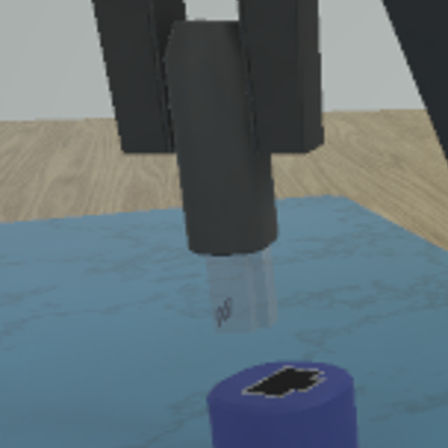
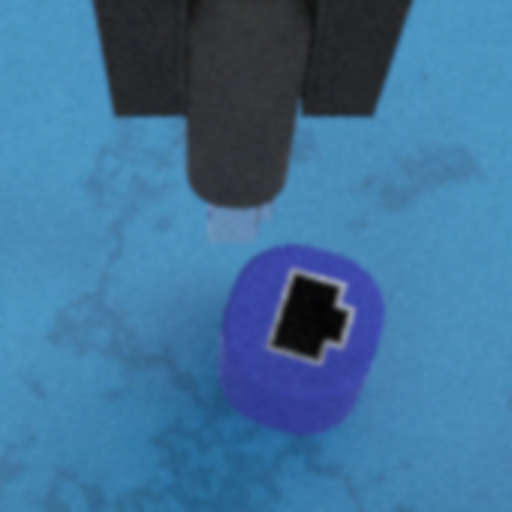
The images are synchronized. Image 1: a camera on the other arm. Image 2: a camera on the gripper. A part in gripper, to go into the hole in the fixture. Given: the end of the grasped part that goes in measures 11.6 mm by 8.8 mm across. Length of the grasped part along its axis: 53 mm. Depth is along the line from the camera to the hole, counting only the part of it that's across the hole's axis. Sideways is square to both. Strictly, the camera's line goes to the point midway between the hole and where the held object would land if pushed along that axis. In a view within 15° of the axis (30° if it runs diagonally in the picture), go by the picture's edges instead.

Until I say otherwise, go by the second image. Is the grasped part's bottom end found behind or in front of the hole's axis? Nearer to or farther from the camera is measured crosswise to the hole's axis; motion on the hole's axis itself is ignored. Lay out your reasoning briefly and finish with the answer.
The second image: bottom at x=231, y=206, hole at x=306, y=316
The first image: bottom at x=244, y=324, hole at x=283, y=381
Let g be the gap along the axis, d the offset away from the second image's camera, and s the offset to the right in the second image
s ≈ -12.7 mm
In the second image it looks 12.7 mm out along the axis: 0.41 g + 0.91 d + 0.08 s = 12.7
In the first image it looks 11.4 mm out along the axis: 0.94 g + 0.31 d - 0.15 s = 11.4
Solving: g = 6.0 mm, d = 12.4 mm
So: behind
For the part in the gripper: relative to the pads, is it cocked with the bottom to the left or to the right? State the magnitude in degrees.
0°
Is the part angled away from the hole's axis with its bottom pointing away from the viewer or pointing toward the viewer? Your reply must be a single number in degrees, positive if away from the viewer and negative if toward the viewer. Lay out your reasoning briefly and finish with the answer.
If it were straight, the part would be seen about 29° from end-on
It's seen about 29° from end-on
Its top leans 29 - 29 = 0°
So: 0
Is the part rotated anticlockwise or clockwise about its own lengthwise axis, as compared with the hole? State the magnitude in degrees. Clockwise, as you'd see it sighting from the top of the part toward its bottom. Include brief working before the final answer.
Across its bottom, its midline runs from x=200, y=206 to x=262, y=206
Matched to the hole, that would run from x=201, y=197 to x=261, y=215
So it's rolled about 18° anticlockwise
So: anticlockwise, 18°
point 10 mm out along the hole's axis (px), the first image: x=277, y=327
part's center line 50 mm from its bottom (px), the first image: x=212, y=42
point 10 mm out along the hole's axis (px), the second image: x=313, y=286
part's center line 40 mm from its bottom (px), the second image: x=246, y=34
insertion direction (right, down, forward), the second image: [0.00, 0.40, 0.92]
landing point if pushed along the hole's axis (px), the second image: x=229, y=226
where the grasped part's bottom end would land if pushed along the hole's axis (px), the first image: x=247, y=354
